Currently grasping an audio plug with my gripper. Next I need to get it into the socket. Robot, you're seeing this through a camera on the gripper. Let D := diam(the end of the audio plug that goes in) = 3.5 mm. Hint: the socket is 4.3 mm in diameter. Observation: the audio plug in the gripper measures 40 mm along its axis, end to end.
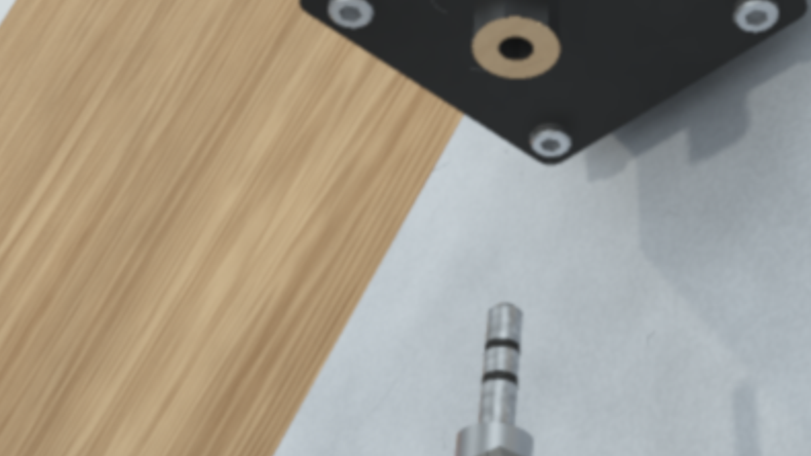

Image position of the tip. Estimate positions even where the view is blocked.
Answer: [505, 309]
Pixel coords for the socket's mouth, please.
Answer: [516, 48]
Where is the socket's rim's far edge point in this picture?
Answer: [515, 60]
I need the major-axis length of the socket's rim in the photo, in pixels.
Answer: 36 px
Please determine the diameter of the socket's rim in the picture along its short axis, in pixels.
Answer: 25 px
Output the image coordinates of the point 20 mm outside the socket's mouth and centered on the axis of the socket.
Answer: [510, 182]
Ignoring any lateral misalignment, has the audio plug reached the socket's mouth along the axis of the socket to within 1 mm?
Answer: no
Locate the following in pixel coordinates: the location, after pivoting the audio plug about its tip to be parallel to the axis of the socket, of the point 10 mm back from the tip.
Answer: [502, 399]
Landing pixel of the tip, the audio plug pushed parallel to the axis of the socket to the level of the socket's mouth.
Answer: [516, 45]
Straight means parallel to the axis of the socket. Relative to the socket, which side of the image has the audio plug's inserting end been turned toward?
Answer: Right
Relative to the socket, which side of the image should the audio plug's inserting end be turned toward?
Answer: Left
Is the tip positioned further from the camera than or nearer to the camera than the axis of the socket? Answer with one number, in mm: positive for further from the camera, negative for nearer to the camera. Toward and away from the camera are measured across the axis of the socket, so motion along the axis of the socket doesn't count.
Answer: -0.6
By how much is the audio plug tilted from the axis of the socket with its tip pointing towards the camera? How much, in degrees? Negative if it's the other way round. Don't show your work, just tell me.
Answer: 2
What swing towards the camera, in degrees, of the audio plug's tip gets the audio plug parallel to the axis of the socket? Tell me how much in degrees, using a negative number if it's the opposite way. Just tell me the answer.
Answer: -2
